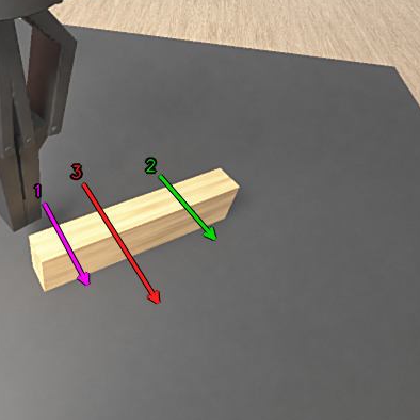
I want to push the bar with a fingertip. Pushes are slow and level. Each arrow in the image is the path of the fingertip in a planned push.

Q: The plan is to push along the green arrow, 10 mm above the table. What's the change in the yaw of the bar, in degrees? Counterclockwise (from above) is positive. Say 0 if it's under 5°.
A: -34
